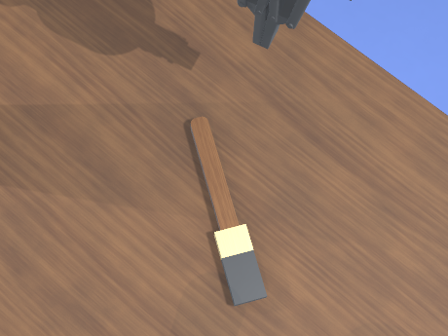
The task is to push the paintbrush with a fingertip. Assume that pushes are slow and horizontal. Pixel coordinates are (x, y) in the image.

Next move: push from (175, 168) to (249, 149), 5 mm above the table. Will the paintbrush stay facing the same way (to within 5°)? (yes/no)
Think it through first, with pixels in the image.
In the image, it goes mostly right.
The center of mass is at (226, 218).
The push's line passes above the center of mass.
Pushing right, above the center of mass, turns it clockwise.
Answer: no
